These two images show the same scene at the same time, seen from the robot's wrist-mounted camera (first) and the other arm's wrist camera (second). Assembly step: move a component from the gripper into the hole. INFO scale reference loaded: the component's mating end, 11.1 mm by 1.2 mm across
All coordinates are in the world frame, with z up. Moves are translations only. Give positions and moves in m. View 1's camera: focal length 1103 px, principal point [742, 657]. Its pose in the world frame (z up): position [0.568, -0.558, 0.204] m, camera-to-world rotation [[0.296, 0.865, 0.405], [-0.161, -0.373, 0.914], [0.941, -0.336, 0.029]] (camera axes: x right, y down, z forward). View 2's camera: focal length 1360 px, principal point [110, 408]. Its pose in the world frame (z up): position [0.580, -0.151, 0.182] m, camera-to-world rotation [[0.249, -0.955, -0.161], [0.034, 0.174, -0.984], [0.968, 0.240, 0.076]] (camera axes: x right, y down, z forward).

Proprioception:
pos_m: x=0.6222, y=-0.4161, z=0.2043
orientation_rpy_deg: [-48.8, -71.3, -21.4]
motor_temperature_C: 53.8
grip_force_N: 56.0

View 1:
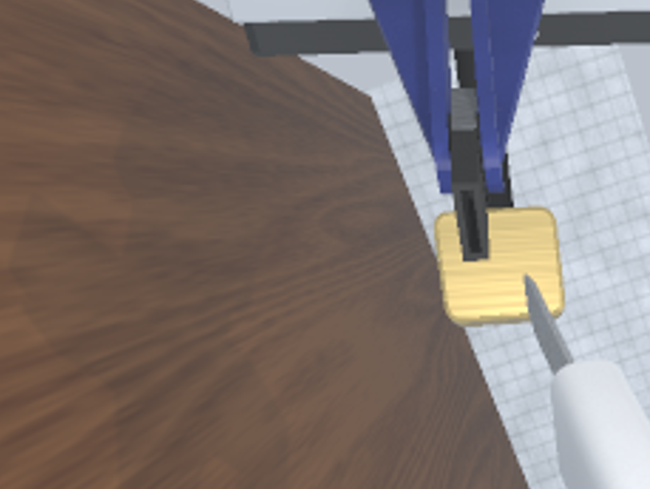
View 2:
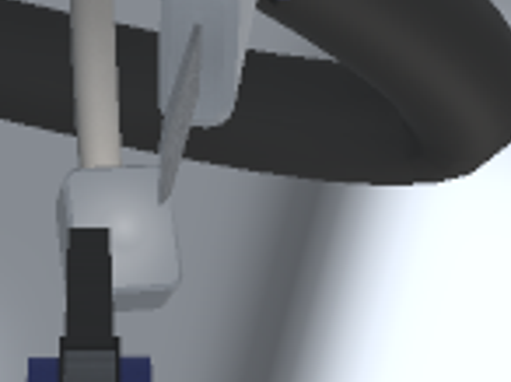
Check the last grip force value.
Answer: 56.0 N
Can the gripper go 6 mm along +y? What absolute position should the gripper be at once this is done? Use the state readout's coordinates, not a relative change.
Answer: x=0.6222, y=-0.4101, z=0.2043
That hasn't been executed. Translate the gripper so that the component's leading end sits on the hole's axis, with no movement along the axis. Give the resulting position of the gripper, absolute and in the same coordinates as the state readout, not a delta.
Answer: x=0.6097, y=-0.4204, z=0.1982
